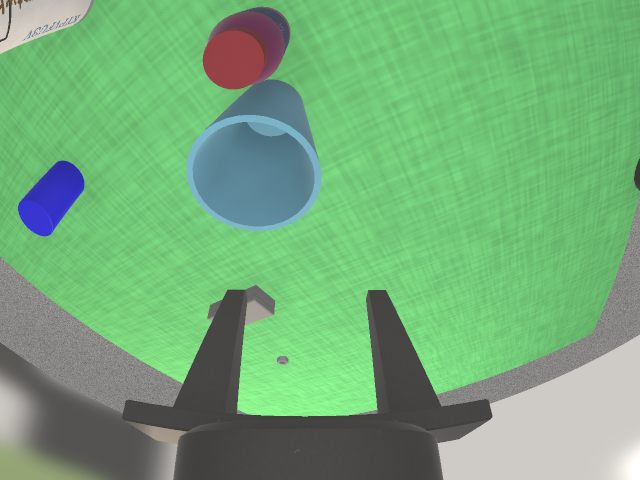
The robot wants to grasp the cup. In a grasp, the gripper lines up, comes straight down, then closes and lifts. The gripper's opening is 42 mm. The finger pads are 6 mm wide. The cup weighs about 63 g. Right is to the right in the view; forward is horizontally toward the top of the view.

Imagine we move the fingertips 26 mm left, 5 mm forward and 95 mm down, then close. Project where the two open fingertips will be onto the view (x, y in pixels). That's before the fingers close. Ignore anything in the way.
(224, 153) and (298, 152)

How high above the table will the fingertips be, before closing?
77 mm

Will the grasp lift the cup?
No.

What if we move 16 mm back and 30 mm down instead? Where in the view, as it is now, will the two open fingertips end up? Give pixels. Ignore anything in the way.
(260, 262) and (355, 262)

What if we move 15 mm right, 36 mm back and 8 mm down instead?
(296, 329) and (389, 327)

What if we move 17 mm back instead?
(253, 319) and (362, 320)

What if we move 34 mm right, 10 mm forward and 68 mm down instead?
(334, 165) and (418, 168)
